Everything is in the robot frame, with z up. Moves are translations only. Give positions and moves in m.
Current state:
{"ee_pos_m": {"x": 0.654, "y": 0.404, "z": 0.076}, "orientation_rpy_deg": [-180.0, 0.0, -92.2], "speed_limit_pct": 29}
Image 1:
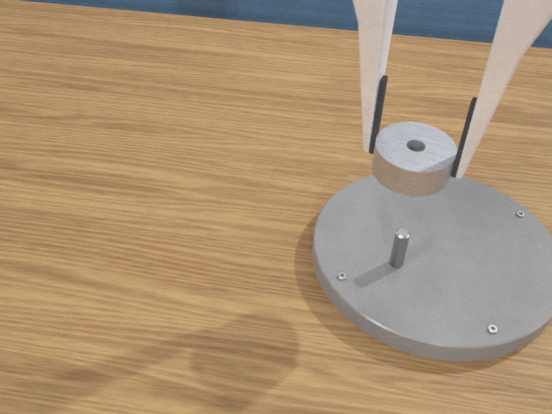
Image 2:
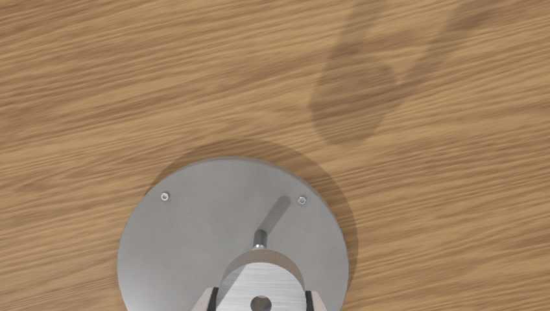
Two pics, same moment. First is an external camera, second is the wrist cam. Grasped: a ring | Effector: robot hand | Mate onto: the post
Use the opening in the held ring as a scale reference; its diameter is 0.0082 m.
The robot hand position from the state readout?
{"x": 0.654, "y": 0.404, "z": 0.076}
